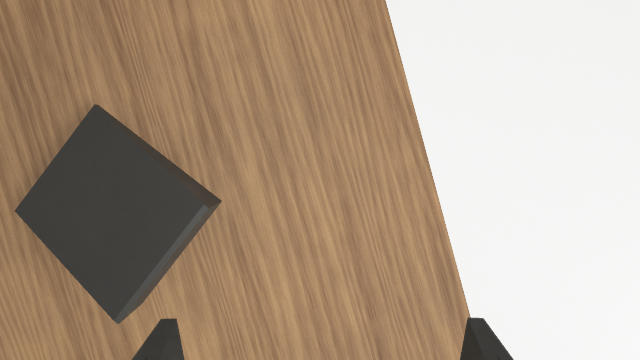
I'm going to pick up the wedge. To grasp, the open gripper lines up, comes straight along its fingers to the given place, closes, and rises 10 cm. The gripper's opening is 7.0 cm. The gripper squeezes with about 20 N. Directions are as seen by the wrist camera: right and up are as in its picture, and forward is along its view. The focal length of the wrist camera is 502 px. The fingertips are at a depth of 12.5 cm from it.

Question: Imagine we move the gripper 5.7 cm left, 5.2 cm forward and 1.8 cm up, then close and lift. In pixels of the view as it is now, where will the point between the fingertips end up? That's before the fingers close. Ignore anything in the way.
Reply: (158, 243)

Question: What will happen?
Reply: A finger hits the wedge on the way in.
